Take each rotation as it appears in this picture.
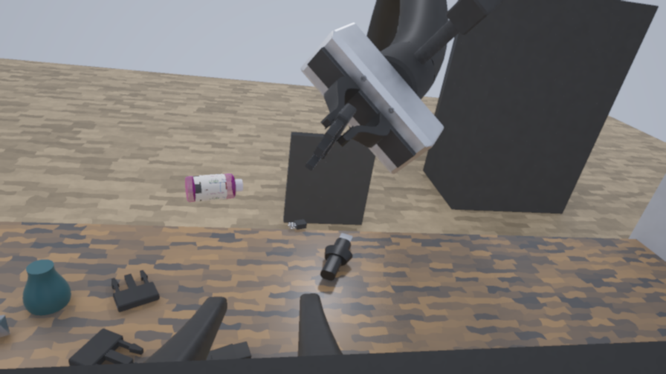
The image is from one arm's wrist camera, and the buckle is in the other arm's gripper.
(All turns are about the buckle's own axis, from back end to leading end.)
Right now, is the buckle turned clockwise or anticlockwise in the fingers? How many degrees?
anticlockwise, 13°
